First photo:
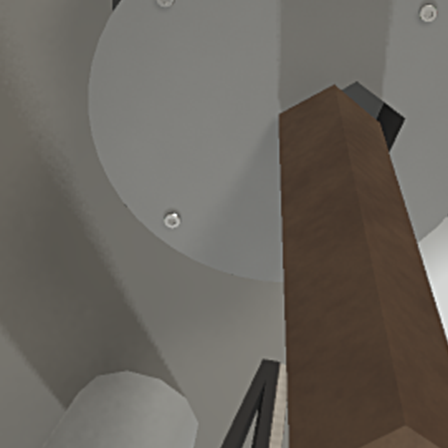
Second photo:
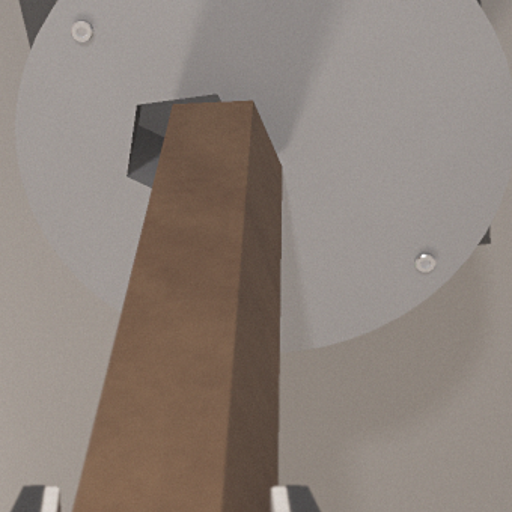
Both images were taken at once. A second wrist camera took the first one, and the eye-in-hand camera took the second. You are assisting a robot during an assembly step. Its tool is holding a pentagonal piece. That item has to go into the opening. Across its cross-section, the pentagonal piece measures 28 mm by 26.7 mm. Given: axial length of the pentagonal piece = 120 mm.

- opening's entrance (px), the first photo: [352, 131]
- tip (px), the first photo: [327, 133]
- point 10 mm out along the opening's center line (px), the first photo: [354, 148]
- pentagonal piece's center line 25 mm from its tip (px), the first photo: [334, 177]
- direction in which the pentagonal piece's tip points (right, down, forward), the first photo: [-0.12, -0.40, 0.91]
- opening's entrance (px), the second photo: [186, 149]
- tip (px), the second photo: [217, 151]
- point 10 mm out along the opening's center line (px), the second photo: [183, 169]
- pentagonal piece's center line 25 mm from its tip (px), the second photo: [209, 210]
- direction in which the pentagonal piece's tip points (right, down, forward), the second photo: [0.11, -0.47, 0.88]
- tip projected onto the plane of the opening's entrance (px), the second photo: [217, 146]
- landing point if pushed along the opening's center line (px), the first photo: [327, 129]
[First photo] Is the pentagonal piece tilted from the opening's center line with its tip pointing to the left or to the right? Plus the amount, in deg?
left, 3°
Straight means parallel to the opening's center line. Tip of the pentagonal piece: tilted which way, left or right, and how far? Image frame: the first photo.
3° to the left
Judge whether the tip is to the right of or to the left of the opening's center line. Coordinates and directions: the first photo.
left
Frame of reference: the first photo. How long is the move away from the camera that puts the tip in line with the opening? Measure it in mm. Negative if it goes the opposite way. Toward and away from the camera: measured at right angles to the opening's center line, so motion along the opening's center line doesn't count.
1.0
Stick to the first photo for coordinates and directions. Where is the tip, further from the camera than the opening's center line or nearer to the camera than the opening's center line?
nearer
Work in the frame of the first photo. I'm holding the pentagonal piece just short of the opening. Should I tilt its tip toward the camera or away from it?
Toward the camera.
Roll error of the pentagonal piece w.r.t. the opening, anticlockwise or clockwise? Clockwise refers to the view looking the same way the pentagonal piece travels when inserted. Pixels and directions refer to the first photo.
clockwise
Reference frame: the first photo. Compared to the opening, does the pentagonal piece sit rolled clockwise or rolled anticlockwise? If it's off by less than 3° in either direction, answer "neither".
clockwise
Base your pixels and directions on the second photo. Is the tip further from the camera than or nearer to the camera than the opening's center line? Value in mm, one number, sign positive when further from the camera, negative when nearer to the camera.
-1.5
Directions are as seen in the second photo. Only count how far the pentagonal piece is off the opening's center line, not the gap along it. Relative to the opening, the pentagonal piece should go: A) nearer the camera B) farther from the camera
B
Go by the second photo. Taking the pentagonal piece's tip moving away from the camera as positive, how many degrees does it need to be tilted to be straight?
3°
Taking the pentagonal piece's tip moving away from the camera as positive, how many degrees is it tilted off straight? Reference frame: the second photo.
-3°
